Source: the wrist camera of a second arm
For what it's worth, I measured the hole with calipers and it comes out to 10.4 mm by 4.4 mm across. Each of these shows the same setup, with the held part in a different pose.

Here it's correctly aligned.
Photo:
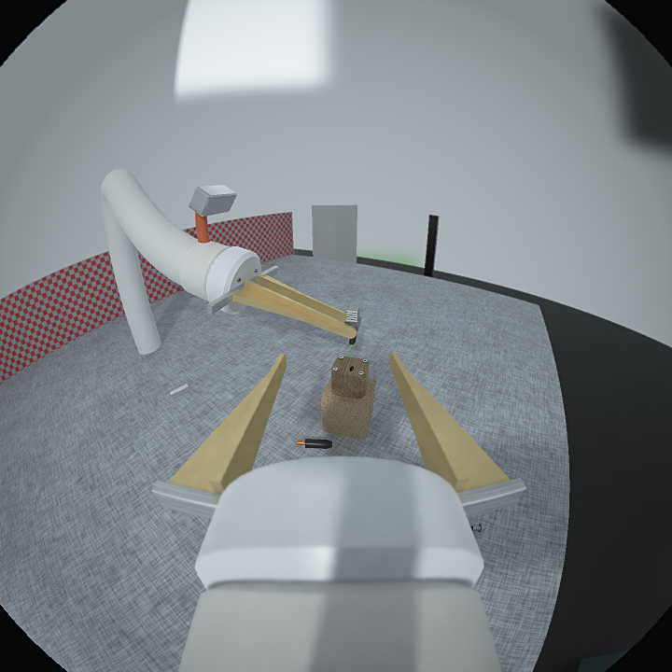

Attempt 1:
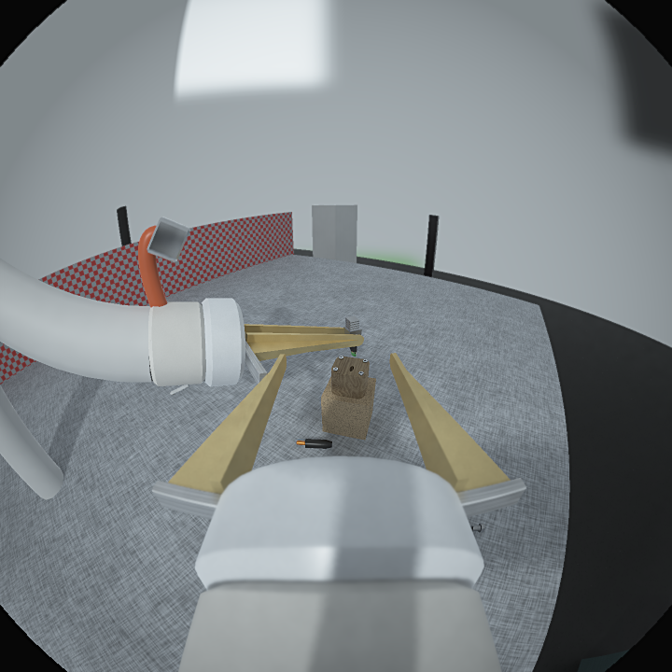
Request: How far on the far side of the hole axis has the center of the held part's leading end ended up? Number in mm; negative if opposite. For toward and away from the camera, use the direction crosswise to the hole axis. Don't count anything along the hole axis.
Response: 12
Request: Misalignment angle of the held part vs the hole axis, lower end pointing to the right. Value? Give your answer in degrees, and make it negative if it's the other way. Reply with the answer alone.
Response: 4
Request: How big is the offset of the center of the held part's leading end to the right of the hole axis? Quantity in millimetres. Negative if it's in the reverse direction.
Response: 2

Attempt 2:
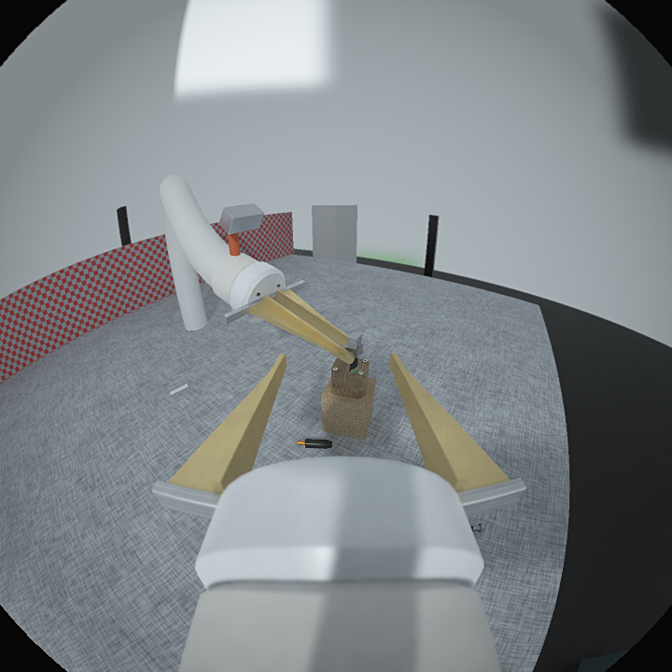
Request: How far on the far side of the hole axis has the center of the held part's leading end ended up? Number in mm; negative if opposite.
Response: -7
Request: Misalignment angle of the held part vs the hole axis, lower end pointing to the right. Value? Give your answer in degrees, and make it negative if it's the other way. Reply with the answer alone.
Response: 1
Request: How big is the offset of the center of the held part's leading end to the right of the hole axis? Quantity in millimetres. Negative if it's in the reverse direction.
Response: 2

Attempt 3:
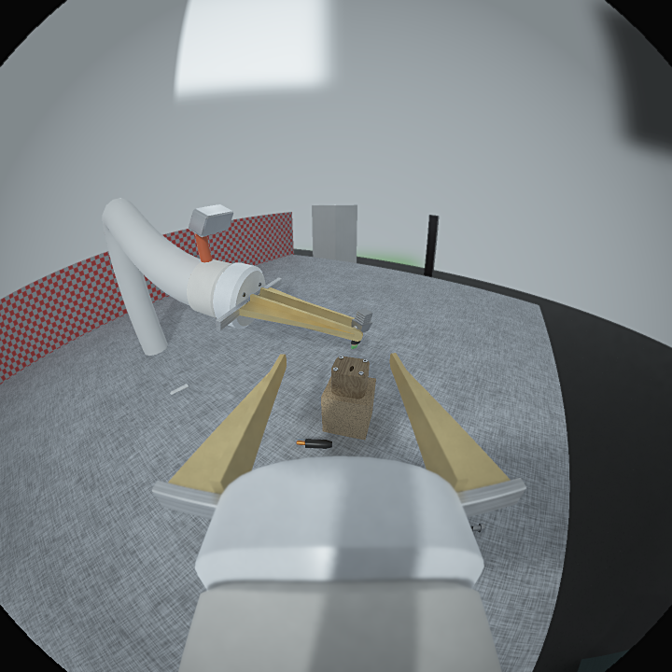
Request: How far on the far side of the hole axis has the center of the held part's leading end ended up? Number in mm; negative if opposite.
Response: 3
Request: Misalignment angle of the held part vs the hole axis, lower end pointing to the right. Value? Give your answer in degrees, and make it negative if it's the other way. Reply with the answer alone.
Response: -13
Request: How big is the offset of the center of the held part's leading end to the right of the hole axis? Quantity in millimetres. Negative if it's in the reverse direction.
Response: 2

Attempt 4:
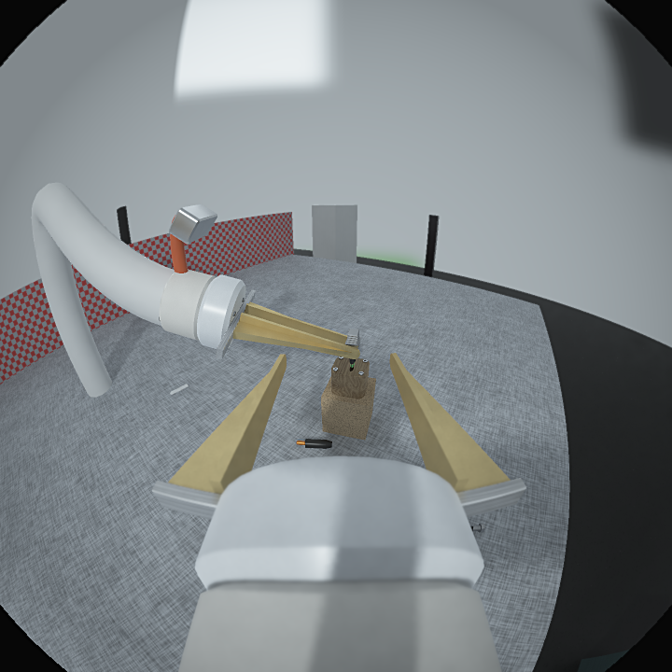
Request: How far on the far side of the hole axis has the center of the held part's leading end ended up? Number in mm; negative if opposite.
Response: 4
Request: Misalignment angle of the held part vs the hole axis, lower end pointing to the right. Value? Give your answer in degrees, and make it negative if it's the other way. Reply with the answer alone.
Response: 1
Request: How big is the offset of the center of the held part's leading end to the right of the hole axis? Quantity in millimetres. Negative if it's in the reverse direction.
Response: 1

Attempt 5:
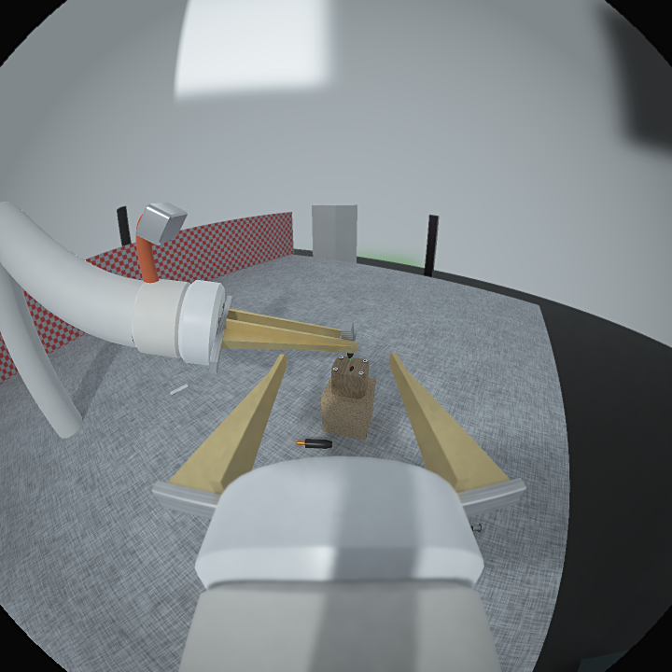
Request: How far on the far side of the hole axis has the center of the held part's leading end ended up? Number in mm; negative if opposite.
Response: -4
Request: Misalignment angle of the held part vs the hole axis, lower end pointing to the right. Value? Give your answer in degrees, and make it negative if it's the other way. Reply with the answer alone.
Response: 7
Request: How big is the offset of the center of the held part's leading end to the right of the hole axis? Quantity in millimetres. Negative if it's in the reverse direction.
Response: -1

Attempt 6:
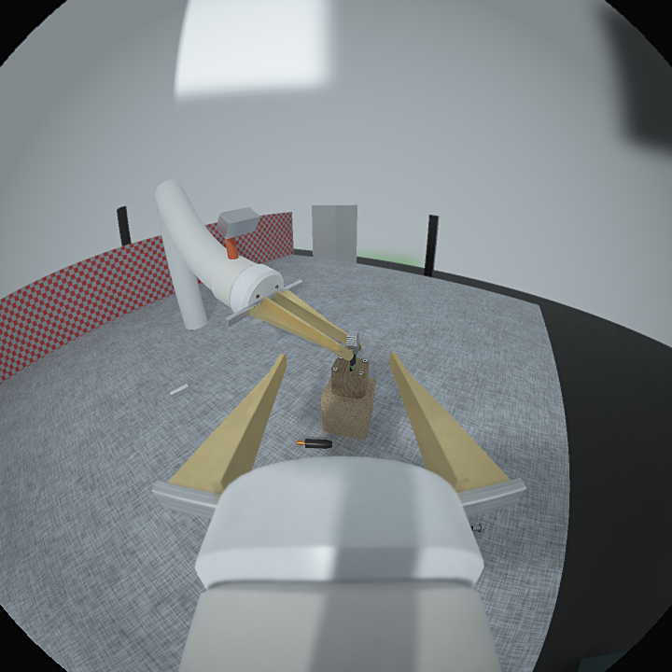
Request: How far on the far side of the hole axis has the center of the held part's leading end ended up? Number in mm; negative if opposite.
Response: 3
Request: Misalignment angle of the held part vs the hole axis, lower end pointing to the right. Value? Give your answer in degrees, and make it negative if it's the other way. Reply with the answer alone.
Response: 2
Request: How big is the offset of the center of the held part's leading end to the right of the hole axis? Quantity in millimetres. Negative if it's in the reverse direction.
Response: 1

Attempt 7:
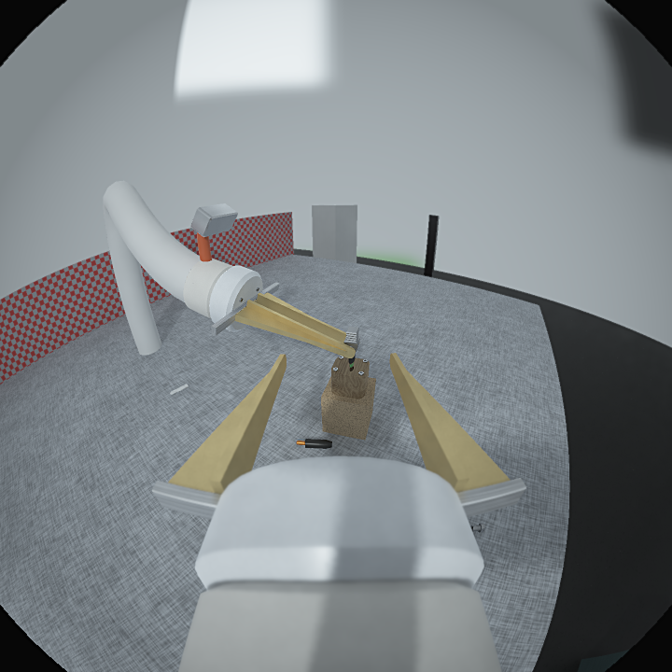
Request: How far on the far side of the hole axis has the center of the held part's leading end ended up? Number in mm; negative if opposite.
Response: -2
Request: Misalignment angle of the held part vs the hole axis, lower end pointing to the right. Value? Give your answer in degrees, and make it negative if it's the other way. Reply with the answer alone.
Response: 0
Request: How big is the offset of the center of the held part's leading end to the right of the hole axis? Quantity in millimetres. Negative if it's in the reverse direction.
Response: 0
